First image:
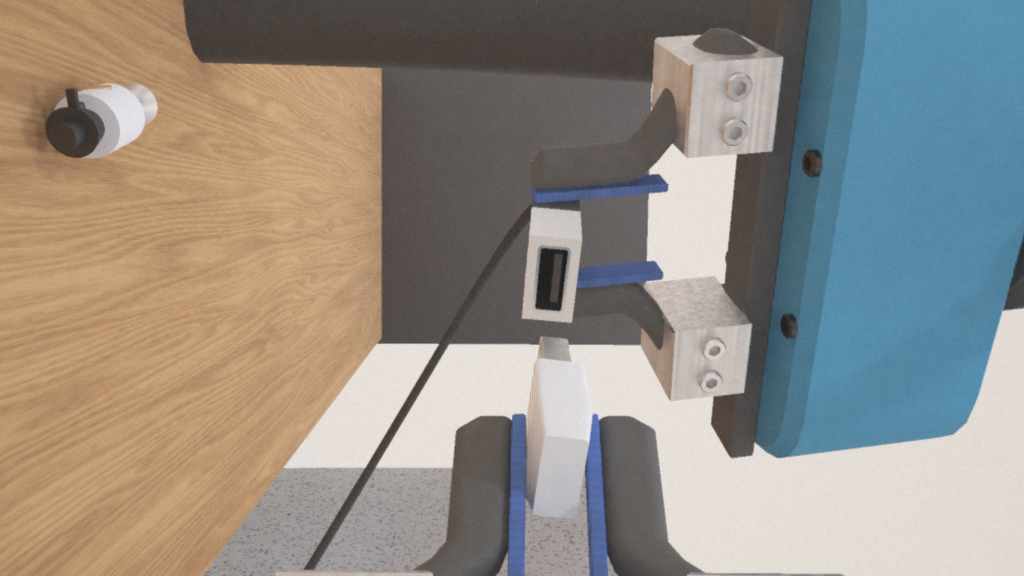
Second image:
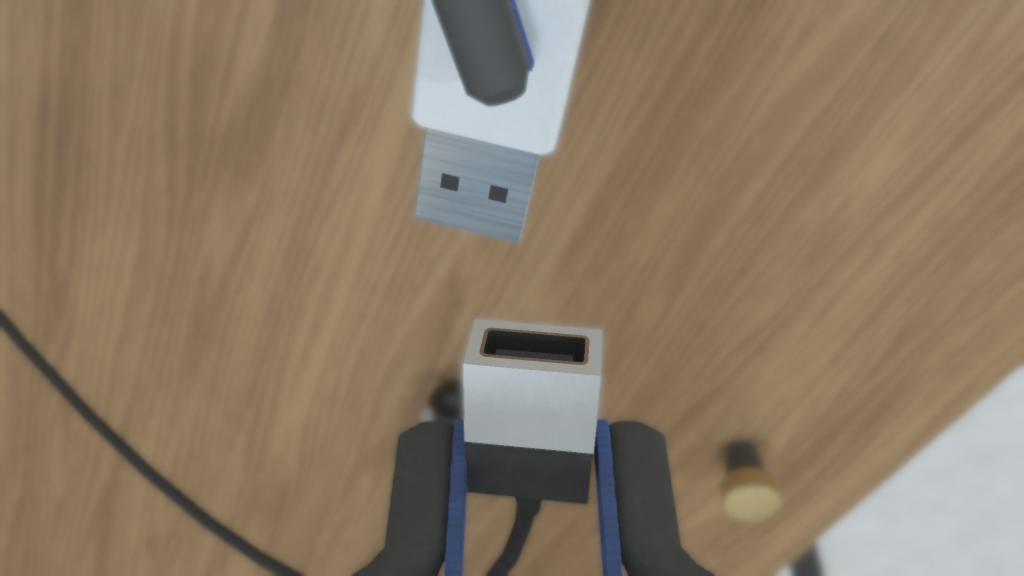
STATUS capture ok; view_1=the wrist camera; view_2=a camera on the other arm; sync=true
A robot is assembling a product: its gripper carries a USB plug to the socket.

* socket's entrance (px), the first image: (551, 280)
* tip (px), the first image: (549, 371)
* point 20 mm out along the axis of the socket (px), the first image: (550, 338)
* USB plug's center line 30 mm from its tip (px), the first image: (559, 468)
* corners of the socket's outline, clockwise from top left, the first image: (540, 247), (568, 249), (561, 311), (534, 309)
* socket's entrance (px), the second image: (535, 346)
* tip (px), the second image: (470, 221)
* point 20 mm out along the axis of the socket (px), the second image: (540, 204)
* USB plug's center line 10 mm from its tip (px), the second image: (484, 142)
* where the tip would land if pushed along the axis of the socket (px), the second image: (472, 343)
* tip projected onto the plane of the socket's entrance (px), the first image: (550, 318)
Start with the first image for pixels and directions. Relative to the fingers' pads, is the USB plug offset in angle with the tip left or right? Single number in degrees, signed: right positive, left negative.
-2
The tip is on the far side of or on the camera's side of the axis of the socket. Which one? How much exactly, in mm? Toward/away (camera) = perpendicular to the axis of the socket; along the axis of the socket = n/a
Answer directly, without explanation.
far side, 7.8 mm
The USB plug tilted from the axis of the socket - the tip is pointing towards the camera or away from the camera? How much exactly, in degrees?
away, 9°
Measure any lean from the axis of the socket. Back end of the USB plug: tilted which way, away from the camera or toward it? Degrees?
Toward the camera, 9°
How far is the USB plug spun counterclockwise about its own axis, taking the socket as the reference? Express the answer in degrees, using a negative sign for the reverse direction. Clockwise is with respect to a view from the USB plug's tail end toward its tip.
-3
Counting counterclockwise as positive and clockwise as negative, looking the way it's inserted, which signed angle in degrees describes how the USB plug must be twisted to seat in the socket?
3°
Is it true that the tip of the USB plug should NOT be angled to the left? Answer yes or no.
yes
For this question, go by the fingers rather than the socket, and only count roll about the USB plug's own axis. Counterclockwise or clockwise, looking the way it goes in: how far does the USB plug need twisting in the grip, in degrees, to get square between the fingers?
counterclockwise, 8 degrees
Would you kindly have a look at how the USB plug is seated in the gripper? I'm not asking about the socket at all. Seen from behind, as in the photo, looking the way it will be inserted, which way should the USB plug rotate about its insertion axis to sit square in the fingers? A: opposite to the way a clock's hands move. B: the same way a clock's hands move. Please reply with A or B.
A
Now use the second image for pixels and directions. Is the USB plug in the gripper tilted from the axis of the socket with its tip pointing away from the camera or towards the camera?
away
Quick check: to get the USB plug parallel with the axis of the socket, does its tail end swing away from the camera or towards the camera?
away
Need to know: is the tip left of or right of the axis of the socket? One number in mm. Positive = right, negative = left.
-7.8
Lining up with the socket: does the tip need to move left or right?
right
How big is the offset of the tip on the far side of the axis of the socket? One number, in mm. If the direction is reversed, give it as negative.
0.4
